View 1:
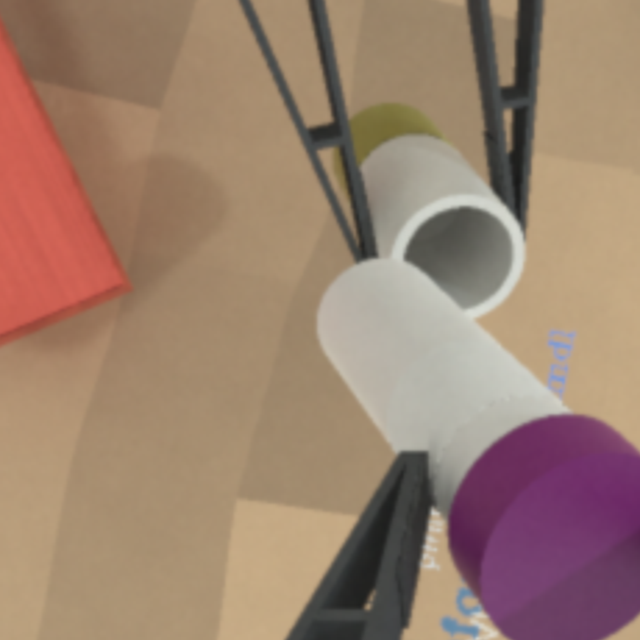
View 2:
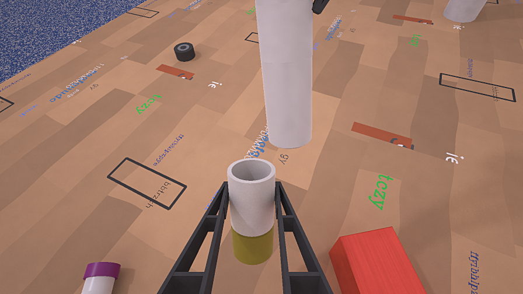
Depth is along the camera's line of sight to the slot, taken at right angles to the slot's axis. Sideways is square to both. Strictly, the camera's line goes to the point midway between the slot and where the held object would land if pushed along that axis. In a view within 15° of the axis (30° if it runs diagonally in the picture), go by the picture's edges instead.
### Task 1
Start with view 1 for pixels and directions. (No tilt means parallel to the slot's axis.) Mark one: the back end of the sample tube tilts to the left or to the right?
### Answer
right
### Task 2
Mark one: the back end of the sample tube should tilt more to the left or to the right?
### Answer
left
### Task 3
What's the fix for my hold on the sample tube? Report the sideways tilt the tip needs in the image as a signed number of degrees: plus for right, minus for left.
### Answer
7°
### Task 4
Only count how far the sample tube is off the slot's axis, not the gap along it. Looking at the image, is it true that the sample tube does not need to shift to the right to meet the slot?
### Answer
No
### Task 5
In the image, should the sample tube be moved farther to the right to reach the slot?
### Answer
Yes
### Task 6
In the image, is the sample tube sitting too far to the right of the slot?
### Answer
No
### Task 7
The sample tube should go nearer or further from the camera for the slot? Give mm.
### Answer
Further, 9 mm.
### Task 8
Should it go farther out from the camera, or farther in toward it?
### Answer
Farther out from the camera, 9 mm.
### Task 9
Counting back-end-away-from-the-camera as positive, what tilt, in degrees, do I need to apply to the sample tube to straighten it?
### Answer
3 degrees
